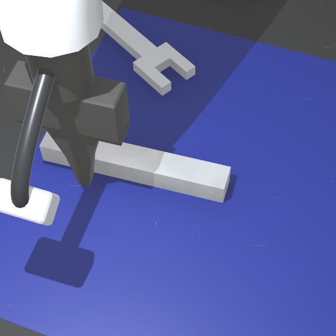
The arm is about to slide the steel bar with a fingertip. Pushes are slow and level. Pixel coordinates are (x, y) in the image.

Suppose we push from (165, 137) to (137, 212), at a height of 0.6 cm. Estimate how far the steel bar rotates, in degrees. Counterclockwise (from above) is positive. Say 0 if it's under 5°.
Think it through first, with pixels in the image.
In the image, it goes mostly down.
The center of mass is at (134, 163).
The push's line passes right of the center of mass.
Pushing down, right of the center of mass, turns it clockwise.
Answer: -39
